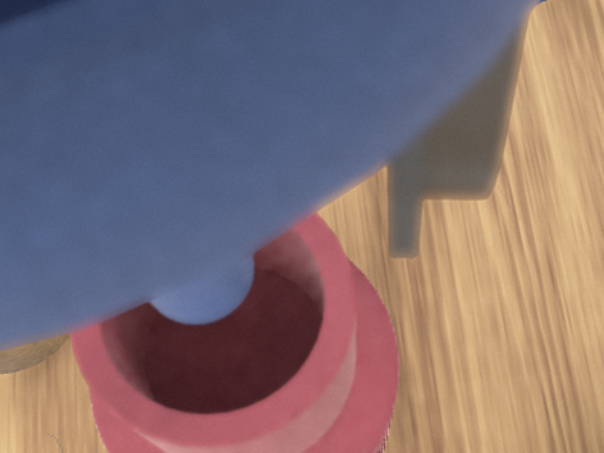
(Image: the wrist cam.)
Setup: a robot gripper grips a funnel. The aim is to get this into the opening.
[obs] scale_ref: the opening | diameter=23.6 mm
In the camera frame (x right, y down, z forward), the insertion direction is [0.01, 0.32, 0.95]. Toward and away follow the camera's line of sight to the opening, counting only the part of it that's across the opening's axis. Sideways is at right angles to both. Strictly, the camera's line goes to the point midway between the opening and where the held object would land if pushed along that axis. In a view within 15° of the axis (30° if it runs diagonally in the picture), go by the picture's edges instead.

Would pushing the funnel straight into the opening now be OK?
Yes. It's lined up and straight, so push it straight in.
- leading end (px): (198, 270)
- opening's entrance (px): (212, 303)
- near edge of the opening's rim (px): (261, 400)
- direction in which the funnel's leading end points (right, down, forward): [0.01, 0.32, 0.95]
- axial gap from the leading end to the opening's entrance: 3.2 mm
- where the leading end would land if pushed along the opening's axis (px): (203, 281)
